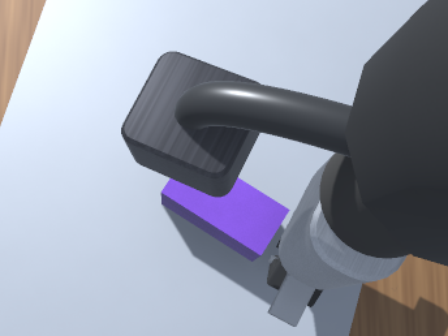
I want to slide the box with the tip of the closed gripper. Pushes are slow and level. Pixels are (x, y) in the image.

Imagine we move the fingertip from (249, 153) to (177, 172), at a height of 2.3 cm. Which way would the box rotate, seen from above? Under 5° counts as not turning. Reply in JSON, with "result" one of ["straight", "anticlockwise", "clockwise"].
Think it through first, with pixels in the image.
In the image, it goes mostly left.
The center of mass is at (222, 206).
The push's line passes above the center of mass.
Pushing left, above the center of mass, turns it counterclockwise.
Answer: {"result": "anticlockwise"}
